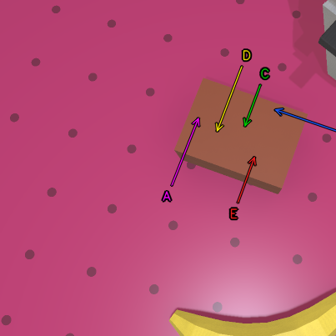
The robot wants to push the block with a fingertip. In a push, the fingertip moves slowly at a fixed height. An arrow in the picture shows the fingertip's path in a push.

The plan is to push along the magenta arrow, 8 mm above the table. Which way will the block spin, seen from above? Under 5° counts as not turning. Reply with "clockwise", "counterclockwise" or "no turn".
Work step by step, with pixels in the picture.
The push goes from [171, 185] to [198, 118].
In the picture, it goes mostly up.
The center of mass is at [241, 137].
The push's line passes left of the center of mass.
Pushing up, left of the center of mass, turns it clockwise.
Answer: clockwise
